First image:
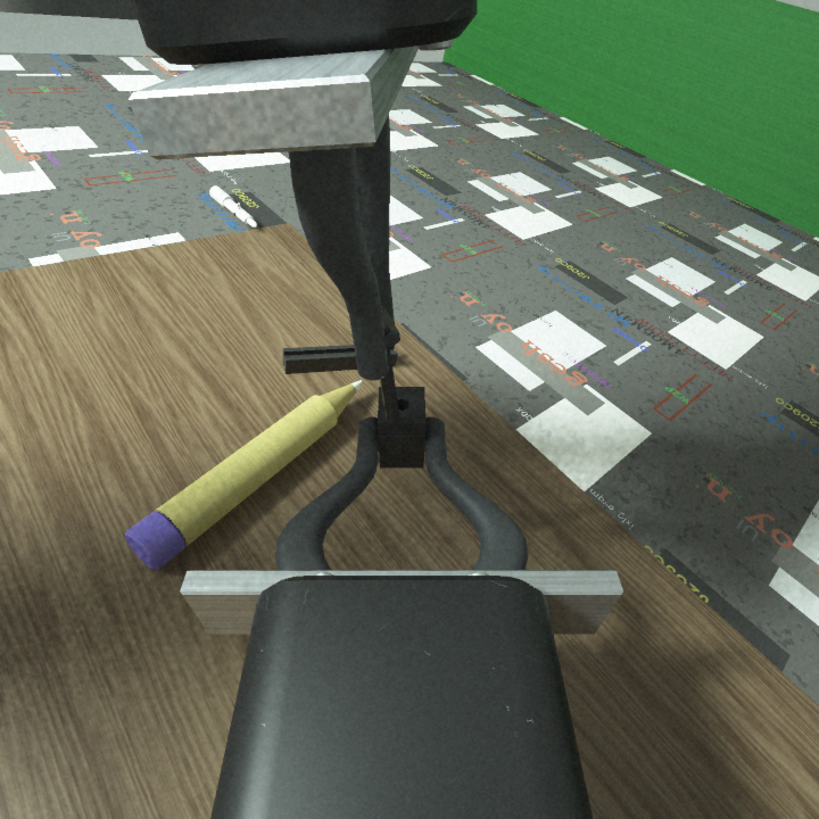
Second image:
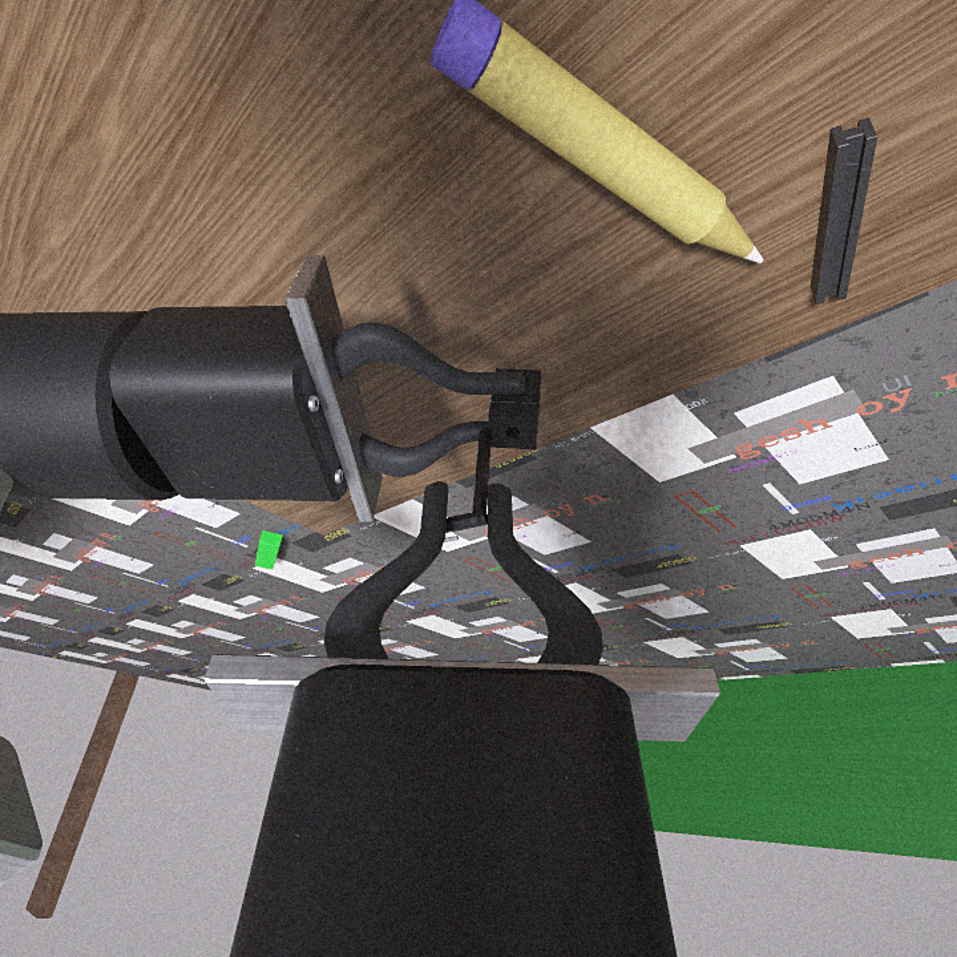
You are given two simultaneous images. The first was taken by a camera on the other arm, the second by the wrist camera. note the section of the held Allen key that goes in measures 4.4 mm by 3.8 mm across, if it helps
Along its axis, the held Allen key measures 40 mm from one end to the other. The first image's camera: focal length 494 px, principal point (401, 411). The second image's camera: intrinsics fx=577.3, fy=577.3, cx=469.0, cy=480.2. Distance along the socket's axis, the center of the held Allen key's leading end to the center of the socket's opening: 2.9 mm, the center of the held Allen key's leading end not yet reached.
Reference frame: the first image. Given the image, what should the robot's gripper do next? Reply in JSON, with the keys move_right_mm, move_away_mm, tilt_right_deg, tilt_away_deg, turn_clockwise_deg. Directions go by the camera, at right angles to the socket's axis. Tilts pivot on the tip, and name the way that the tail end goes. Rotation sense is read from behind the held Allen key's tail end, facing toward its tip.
{"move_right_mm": 2.7, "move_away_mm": 8.5, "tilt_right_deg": 6, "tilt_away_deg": -4, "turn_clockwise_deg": 18}
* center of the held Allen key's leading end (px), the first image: (393, 418)
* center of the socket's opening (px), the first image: (401, 404)
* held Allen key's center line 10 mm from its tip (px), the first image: (389, 394)
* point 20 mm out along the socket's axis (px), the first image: (401, 357)
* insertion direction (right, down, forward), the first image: [0.00, 0.67, 0.74]
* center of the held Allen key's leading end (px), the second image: (485, 431)
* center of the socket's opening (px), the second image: (512, 432)
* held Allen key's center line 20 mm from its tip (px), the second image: (482, 473)
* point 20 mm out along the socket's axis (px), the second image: (507, 478)
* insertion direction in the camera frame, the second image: [0.13, -0.75, 0.64]
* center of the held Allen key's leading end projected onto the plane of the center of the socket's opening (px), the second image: (486, 425)
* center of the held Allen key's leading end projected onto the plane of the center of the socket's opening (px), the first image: (393, 425)

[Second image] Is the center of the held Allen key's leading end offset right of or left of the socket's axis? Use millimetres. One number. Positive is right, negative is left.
-8.8

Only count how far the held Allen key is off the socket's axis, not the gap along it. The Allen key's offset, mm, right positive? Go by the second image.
-8.8 mm
